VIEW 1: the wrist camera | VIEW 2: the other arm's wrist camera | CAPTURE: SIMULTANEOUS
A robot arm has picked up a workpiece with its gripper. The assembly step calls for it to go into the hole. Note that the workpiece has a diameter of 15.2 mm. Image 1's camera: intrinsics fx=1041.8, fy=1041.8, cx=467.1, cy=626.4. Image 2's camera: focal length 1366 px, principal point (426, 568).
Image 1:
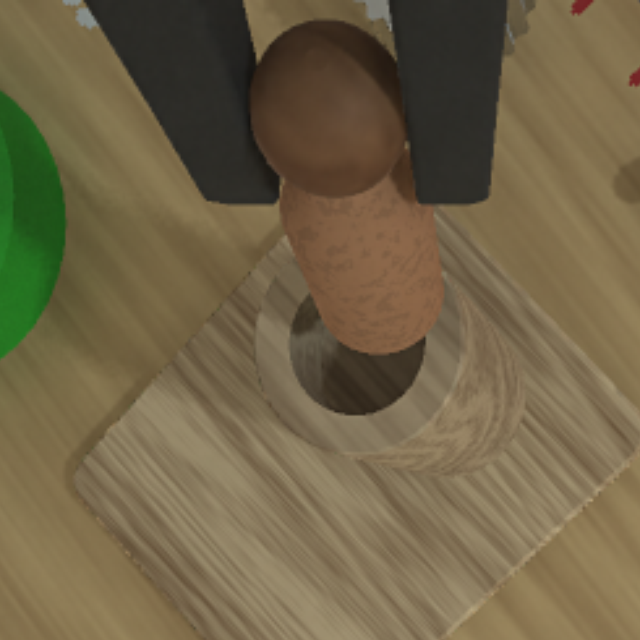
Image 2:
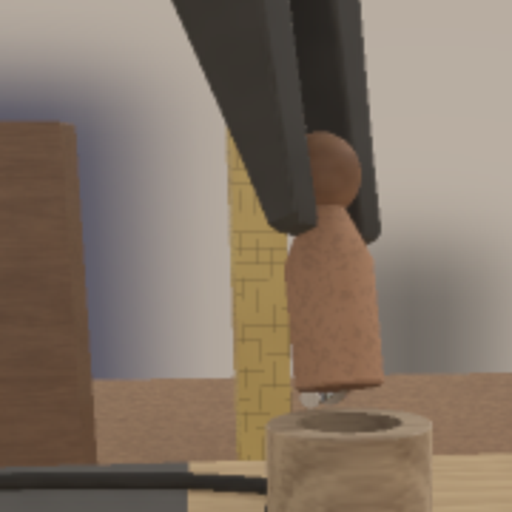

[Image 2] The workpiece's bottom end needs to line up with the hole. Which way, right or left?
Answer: right
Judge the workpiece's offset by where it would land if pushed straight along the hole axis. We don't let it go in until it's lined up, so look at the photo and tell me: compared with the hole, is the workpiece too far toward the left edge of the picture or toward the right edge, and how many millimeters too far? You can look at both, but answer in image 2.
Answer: Toward the left edge, 1.5 mm
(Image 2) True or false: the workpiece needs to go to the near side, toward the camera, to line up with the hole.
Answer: True
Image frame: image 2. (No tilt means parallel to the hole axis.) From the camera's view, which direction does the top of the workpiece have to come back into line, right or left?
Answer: Right
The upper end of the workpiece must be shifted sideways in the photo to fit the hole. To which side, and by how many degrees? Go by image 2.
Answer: Right, 5°
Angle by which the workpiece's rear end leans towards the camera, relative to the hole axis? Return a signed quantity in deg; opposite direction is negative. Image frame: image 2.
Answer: -14
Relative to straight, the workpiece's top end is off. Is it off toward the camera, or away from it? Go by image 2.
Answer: away
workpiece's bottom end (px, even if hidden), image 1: (380, 294)
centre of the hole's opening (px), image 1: (356, 343)
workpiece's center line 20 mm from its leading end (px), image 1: (357, 208)
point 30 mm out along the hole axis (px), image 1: (260, 287)
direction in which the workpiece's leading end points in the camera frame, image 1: [0.04, 0.12, 0.99]
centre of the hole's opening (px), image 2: (349, 422)
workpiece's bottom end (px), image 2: (339, 388)
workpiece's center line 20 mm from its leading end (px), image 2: (329, 270)
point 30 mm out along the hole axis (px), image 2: (347, 238)
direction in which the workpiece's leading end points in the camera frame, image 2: [0.09, 0.99, 0.05]
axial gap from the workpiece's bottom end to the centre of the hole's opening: 0.47 cm
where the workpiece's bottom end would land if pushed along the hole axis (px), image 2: (340, 415)
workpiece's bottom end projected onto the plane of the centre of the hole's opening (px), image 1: (391, 303)
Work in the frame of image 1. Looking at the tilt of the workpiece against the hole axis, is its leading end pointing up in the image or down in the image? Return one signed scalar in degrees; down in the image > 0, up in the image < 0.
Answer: 12
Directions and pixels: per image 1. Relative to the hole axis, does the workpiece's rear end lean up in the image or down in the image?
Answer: up
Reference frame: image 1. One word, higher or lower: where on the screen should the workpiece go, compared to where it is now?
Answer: lower
